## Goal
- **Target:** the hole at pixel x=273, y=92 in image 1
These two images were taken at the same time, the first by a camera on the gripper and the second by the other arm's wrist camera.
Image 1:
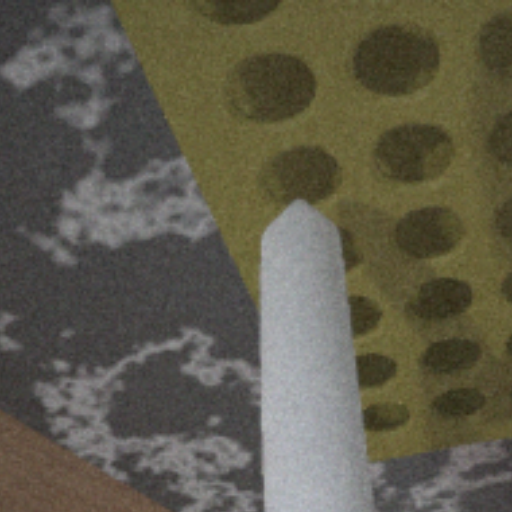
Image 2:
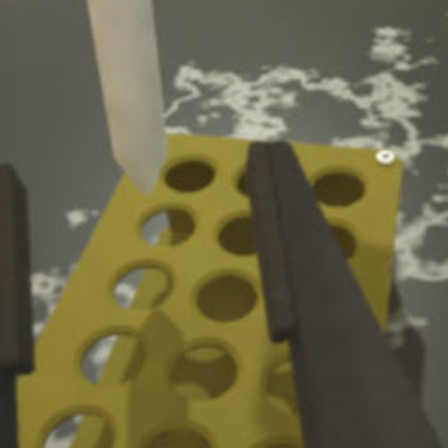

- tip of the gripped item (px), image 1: (299, 207)
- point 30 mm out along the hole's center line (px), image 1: (269, 181)
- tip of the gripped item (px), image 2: (146, 190)
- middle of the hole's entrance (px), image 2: (167, 224)
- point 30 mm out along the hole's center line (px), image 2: (149, 141)
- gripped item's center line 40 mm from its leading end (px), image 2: (125, 40)
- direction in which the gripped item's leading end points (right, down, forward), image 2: [0.01, 0.75, 0.66]
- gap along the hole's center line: 23.6 mm
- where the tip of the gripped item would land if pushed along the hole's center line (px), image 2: (161, 254)
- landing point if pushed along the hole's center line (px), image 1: (298, 136)
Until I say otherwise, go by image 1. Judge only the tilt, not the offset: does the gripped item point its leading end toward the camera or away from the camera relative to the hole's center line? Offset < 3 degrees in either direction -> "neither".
away
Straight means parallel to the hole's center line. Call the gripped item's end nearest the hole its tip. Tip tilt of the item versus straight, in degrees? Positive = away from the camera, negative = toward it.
+6°
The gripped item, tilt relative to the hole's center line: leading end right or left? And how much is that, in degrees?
left, 1 degree
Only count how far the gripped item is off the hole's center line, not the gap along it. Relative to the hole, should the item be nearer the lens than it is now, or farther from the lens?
Nearer
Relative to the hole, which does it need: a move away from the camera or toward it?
toward
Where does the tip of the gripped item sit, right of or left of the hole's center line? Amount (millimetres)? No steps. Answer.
right, 4.9 mm
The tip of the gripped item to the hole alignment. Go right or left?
left
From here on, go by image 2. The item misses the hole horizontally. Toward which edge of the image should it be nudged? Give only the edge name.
right
